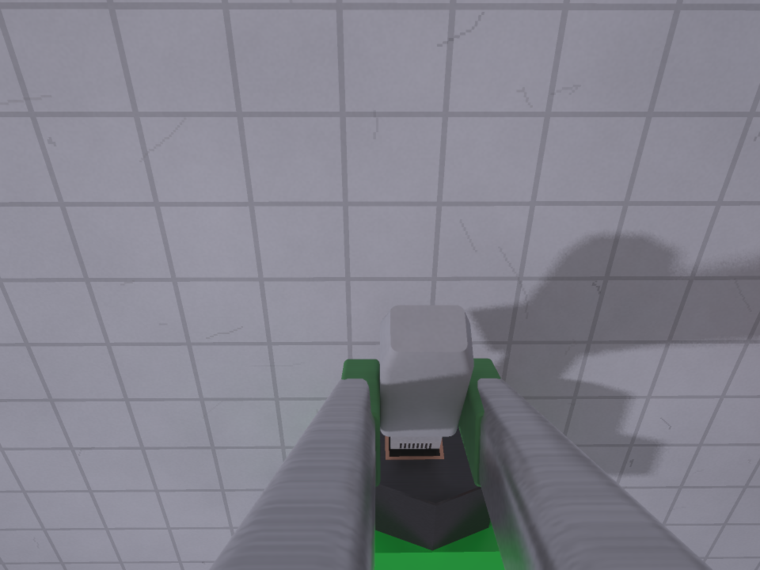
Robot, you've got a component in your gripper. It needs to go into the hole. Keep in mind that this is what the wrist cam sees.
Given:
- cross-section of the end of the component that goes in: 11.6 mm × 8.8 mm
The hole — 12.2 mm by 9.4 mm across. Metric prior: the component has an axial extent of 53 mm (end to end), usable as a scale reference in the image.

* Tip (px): (414, 435)
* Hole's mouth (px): (413, 444)
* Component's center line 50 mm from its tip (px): (427, 335)
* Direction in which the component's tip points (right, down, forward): [0.00, 0.55, 0.84]
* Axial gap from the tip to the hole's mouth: 2.4 mm
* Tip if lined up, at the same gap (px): (414, 438)
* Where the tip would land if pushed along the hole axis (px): (414, 442)

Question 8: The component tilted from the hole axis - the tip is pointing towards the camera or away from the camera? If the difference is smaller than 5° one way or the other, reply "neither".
Away

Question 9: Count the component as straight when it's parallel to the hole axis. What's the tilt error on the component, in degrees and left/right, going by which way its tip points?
2° left

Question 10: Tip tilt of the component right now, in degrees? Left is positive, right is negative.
+2°

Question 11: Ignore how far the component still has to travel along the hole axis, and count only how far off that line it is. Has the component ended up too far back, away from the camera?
Yes

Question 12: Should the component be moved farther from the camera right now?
No
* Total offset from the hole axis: 0.7 mm
